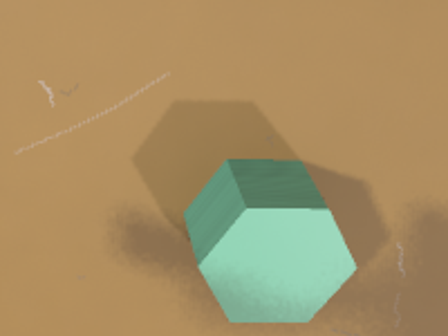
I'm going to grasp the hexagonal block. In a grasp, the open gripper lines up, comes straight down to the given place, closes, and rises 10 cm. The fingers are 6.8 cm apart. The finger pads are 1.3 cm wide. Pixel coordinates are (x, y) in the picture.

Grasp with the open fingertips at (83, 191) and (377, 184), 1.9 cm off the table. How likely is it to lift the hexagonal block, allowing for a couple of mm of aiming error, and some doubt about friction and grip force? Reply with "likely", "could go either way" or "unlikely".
unlikely
